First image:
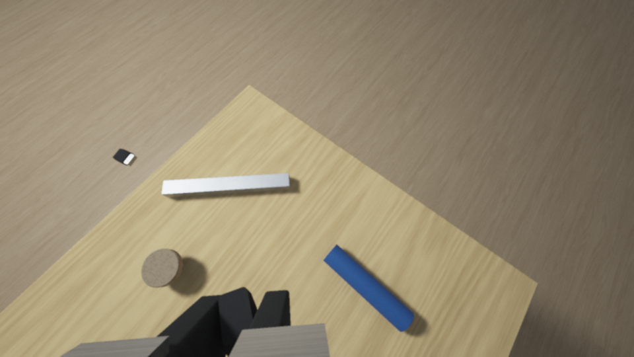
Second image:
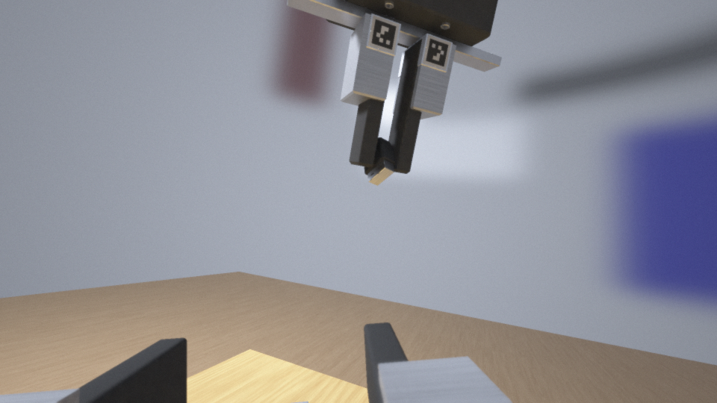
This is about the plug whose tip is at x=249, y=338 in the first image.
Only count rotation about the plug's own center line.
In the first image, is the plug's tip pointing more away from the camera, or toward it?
Away

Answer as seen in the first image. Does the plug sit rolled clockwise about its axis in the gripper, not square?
No

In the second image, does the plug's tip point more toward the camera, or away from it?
Toward

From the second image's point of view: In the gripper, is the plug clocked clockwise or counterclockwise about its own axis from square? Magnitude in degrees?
18 degrees clockwise
